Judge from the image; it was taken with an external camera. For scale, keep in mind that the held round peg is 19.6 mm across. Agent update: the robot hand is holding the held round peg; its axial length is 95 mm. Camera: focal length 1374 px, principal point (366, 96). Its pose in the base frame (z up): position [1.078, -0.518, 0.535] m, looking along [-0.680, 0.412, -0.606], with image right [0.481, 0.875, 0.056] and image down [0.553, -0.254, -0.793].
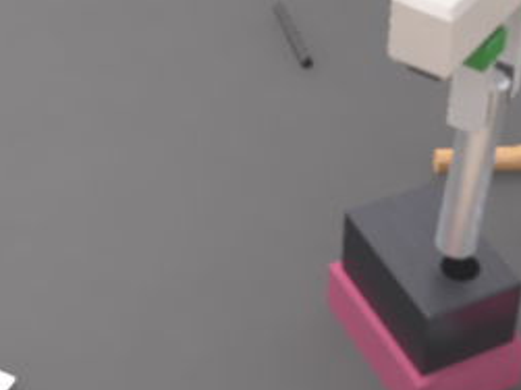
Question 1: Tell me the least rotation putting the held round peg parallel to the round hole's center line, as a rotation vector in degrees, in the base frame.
[7, 5, 0]
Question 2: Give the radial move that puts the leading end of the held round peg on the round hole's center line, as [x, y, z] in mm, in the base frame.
[3.7, 1.9, 0.0]
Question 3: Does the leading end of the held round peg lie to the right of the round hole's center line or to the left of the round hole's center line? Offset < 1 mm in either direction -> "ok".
Left
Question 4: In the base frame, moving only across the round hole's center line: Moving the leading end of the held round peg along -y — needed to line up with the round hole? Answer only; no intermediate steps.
No
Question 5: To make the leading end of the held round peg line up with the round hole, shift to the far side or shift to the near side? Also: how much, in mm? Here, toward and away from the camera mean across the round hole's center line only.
Near side, 1.8 mm
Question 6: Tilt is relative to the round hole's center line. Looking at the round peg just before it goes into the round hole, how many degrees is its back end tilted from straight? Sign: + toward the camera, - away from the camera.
-8°
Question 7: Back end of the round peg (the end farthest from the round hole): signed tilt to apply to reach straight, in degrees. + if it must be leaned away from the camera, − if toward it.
-8°
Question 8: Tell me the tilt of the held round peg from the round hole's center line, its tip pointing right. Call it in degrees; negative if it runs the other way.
-3
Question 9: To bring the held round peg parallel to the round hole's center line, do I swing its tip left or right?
Right
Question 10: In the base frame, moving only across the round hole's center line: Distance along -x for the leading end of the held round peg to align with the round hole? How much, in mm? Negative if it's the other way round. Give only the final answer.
-3.7
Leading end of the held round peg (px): (455, 248)
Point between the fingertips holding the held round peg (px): (483, 108)
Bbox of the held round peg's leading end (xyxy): [439, 238, 471, 258]
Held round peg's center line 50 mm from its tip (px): (472, 161)
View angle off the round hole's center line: 46°
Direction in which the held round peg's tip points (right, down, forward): [-0.13, 0.86, 0.49]
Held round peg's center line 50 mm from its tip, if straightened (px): (465, 169)
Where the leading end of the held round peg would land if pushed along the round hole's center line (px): (453, 263)
